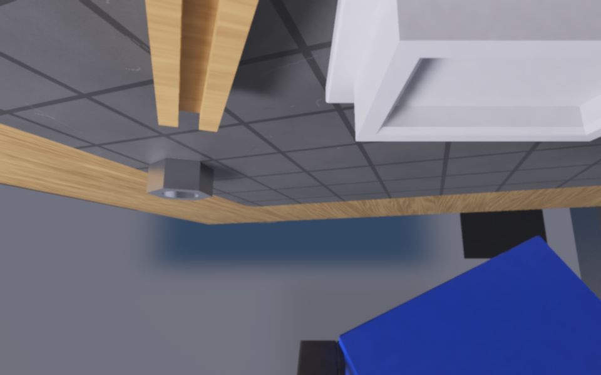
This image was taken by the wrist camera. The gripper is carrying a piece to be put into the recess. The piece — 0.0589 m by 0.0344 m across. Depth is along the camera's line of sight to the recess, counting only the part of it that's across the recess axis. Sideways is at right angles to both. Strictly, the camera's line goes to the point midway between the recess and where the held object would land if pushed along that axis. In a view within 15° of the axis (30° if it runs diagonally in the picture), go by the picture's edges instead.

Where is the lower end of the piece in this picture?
(429, 302)

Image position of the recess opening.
(521, 105)

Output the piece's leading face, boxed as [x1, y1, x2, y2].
[339, 235, 536, 358]

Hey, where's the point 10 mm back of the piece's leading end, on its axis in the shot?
(451, 335)

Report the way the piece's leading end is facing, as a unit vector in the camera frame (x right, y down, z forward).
[-0.41, -0.74, 0.54]

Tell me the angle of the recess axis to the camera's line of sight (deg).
68

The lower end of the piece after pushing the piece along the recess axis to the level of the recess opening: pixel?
(416, 132)

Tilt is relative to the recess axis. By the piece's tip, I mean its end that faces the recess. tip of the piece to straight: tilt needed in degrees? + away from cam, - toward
-10°

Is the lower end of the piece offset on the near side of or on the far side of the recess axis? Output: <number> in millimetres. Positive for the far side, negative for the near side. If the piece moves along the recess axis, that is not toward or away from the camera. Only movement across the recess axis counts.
8.2

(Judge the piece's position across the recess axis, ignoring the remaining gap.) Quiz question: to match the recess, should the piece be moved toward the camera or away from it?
Toward it

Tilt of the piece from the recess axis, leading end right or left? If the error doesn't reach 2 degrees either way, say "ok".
left

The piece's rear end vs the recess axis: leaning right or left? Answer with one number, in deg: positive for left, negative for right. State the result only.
-32
